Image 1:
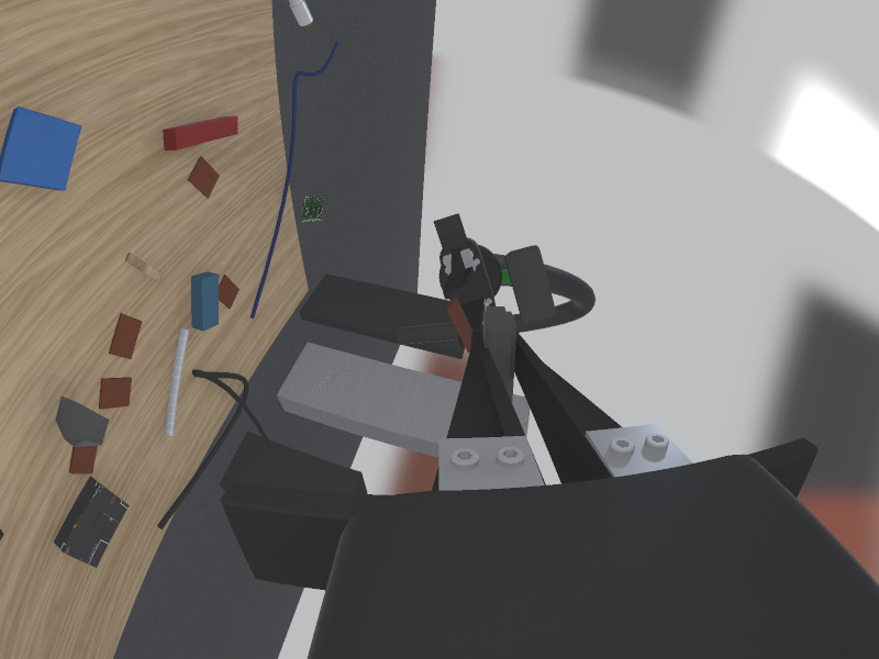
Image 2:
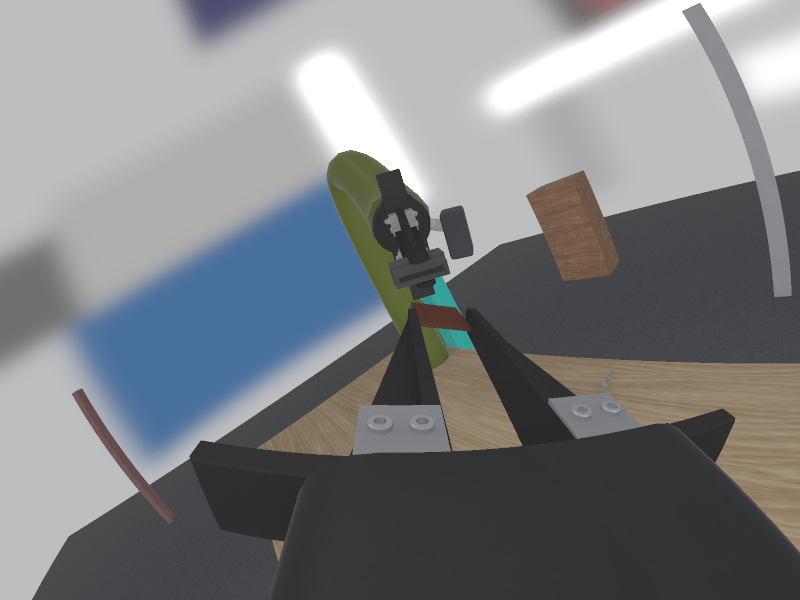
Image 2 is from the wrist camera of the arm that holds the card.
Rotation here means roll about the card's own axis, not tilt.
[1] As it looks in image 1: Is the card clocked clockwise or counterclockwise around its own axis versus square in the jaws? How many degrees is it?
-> counterclockwise, 8 deg
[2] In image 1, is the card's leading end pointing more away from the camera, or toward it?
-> toward
